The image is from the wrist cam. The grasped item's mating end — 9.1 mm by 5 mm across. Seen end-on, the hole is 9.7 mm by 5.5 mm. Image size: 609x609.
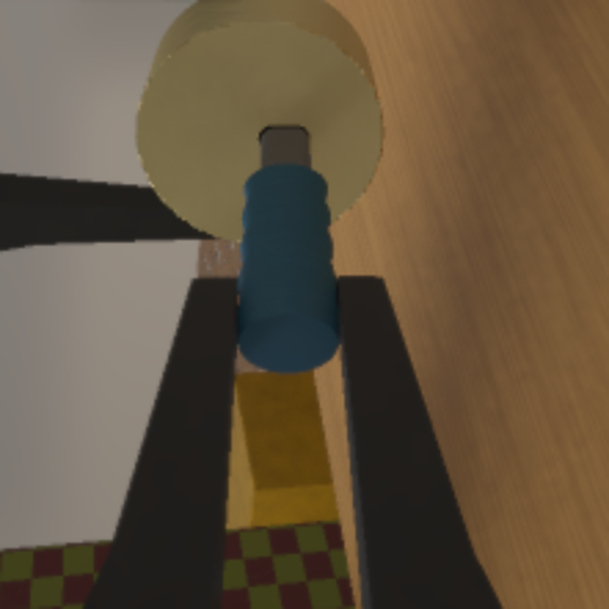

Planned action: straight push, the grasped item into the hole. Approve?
Yes. It's lined up and straight, so guide it straight in.
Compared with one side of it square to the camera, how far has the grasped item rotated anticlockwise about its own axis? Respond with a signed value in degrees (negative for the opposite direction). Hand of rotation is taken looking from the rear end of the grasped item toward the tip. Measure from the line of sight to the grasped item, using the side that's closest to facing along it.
0
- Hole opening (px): (284, 138)
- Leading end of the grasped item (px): (285, 139)
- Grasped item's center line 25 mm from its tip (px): (286, 214)
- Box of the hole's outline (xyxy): [258, 124, 309, 151]
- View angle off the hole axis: 28°
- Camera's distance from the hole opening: 17.9 cm
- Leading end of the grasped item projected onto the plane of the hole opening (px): (285, 139)
